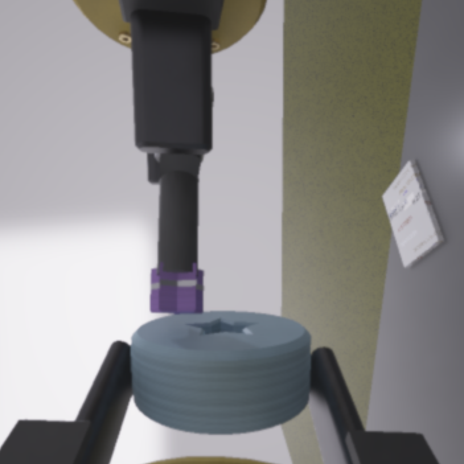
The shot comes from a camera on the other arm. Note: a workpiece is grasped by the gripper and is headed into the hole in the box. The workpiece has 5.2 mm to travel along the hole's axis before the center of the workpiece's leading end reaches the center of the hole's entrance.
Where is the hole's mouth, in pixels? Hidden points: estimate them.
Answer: (223, 326)
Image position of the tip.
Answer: (176, 312)
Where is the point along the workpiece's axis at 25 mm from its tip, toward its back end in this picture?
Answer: (178, 241)
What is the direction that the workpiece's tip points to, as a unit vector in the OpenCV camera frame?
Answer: [0.00, 0.99, -0.14]
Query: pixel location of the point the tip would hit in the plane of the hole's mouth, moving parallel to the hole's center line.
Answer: (177, 327)
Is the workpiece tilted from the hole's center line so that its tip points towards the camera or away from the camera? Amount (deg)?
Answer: towards, 15 degrees
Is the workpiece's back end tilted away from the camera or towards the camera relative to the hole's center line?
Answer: away
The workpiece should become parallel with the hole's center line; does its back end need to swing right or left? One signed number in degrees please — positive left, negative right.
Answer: +1
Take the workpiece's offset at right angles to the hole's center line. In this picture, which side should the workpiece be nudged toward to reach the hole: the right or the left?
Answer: It should be nudged toward the right.
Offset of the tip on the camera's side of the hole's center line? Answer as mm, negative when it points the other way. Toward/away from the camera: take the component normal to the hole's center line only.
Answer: +0.9
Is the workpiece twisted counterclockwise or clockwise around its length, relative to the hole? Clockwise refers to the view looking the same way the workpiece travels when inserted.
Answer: counterclockwise
